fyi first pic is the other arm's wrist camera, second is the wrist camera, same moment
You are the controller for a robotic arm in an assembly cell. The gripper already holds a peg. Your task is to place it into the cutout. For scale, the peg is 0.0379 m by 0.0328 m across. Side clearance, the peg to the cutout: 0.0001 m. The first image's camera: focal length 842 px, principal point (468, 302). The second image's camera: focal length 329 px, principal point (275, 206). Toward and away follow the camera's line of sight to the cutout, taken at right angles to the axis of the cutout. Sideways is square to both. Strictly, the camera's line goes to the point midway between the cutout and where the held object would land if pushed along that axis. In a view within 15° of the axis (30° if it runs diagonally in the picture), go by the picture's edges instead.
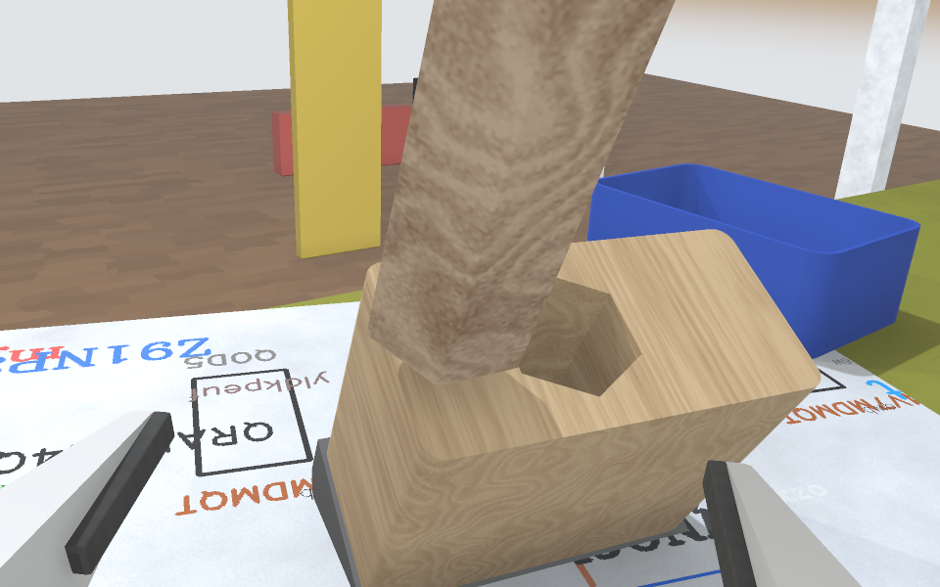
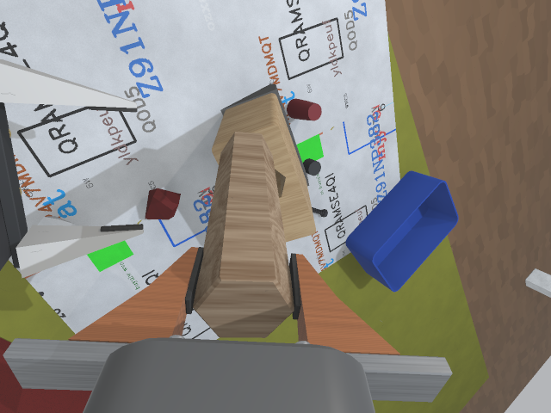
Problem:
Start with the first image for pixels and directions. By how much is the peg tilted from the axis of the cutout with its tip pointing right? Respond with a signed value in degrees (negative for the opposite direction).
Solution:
+2

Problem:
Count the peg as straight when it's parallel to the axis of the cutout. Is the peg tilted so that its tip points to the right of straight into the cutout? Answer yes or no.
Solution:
yes

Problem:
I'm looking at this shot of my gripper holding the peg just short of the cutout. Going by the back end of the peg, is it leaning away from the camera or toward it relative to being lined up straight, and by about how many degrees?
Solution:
Away from the camera, 2°

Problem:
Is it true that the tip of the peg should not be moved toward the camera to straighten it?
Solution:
Yes

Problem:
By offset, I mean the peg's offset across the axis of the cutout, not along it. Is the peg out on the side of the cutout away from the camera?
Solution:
No

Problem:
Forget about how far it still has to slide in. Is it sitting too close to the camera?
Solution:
Yes
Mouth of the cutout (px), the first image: (568, 331)
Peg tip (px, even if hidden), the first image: (446, 321)
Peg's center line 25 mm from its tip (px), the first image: (471, 240)
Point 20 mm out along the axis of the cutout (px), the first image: (596, 279)
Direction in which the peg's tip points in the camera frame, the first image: [-0.22, 0.66, 0.72]
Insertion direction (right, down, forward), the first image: [-0.23, 0.62, 0.75]
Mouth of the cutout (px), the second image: (263, 184)
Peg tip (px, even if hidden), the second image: (247, 153)
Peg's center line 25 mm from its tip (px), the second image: (246, 168)
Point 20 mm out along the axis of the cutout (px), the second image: (263, 197)
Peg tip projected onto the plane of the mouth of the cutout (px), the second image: (247, 147)
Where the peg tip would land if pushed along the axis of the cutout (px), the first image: (436, 350)

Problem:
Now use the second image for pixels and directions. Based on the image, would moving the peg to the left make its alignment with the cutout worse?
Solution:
Yes

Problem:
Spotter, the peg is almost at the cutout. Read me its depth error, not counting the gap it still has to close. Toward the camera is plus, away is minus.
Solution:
+31.3 mm

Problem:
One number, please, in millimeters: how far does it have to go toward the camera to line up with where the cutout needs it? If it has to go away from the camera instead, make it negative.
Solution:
-31.3 mm
